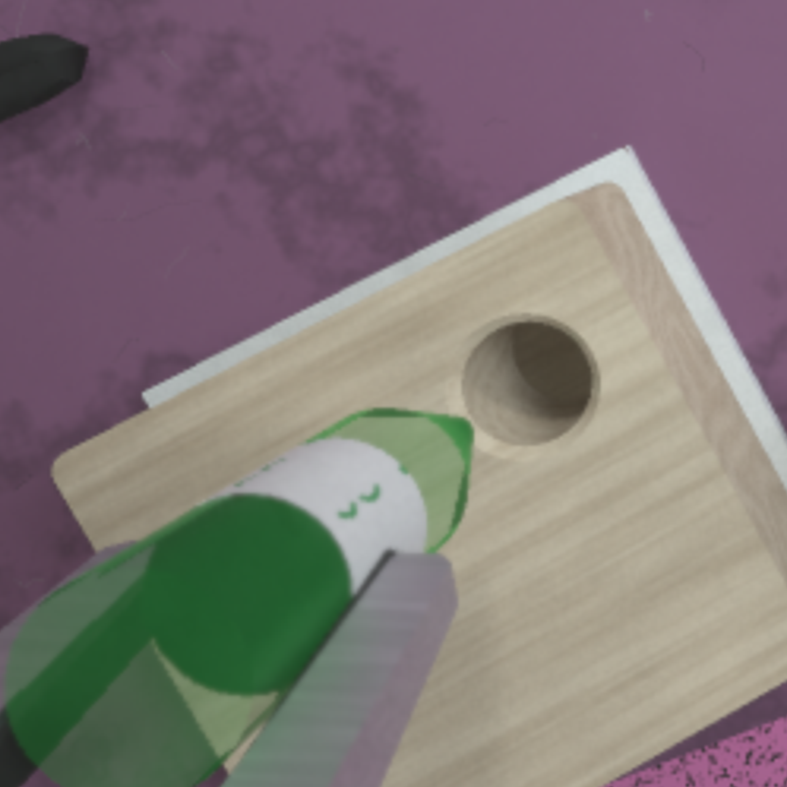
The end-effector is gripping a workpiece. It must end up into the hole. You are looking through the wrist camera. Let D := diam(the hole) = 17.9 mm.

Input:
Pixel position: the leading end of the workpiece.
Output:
(456, 433)
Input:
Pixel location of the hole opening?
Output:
(523, 387)
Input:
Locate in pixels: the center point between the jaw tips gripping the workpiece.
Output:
(294, 563)
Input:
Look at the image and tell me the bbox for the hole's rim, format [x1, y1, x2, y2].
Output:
[457, 324, 589, 449]
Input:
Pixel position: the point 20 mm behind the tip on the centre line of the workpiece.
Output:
(360, 507)
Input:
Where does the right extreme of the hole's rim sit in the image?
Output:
(589, 385)
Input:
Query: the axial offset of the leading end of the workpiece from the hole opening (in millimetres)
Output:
18.3
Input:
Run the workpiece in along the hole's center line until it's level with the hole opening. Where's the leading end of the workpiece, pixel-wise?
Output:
(510, 386)
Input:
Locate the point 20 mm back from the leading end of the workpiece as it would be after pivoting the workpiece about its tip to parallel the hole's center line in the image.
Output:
(374, 505)
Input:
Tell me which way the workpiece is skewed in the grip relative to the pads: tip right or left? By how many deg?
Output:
1.3 deg left
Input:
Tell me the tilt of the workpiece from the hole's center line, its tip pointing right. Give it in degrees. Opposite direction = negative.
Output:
+3.8
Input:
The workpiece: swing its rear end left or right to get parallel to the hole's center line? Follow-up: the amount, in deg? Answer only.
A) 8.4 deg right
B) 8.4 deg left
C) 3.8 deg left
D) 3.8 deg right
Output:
D
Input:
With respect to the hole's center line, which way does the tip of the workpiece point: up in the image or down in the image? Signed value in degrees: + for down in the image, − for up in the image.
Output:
-0.6
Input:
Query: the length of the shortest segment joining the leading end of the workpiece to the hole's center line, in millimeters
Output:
1.8
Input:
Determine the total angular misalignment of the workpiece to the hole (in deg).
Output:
3.8
